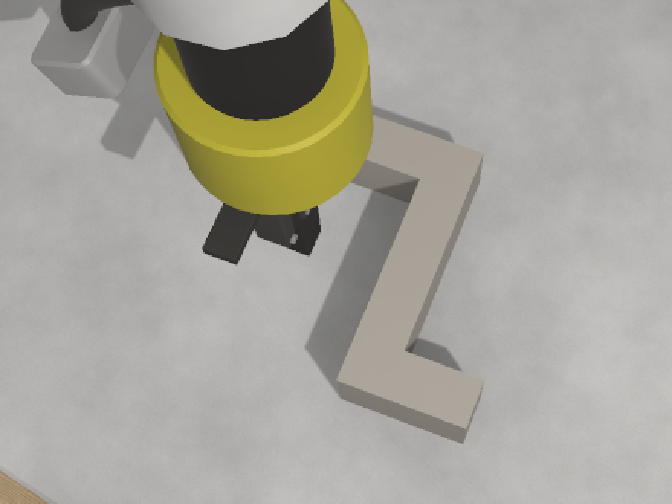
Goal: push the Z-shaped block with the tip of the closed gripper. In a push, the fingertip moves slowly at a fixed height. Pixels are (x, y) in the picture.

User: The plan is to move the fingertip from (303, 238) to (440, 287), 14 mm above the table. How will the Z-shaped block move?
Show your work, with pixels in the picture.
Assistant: In the picture, it goes mostly right.
The center of mass is at (412, 274).
The push's line passes through the center of mass.
Pushing right, through the center of mass, slides it with almost no turn.
Answer: It slides along with almost no turn.
